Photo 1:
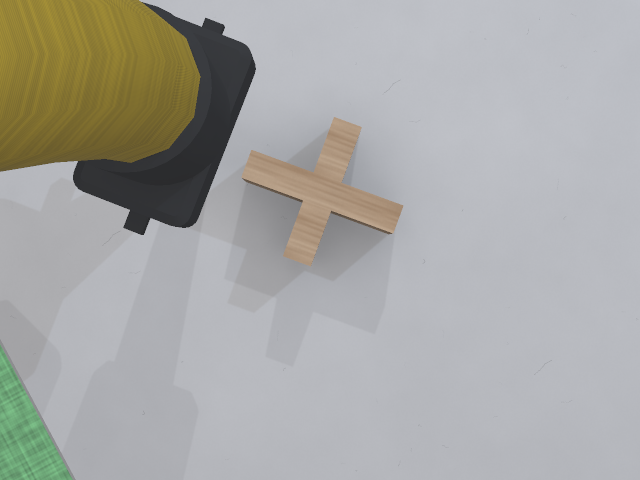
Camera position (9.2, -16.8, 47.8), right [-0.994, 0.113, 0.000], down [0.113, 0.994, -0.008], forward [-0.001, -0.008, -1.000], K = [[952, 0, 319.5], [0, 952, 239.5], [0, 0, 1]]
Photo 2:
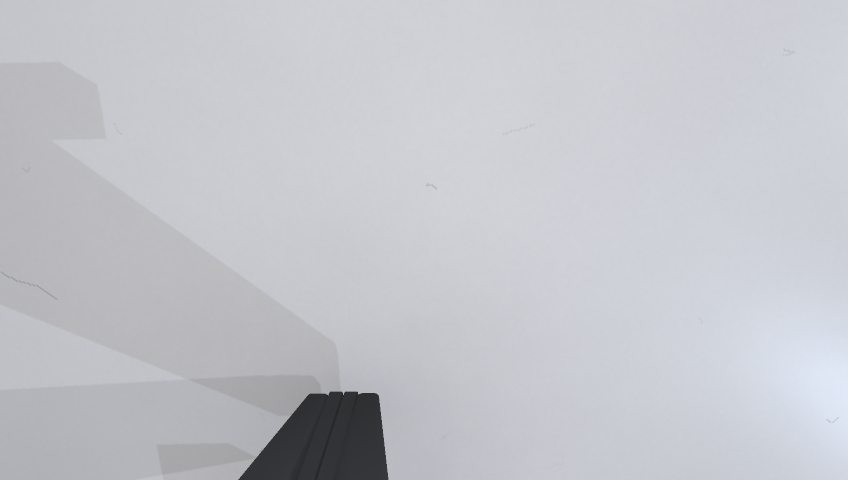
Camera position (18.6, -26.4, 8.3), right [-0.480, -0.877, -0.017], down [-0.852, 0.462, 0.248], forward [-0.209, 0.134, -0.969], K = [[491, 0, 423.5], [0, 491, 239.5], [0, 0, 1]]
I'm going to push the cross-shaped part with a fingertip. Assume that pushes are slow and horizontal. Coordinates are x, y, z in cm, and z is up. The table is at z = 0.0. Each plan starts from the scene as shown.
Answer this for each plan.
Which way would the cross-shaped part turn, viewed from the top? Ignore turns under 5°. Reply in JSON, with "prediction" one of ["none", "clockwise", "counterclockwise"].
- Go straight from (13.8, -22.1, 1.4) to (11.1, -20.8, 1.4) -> {"prediction": "none"}
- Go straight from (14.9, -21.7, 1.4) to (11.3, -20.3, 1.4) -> {"prediction": "none"}
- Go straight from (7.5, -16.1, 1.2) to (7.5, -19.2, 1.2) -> {"prediction": "counterclockwise"}
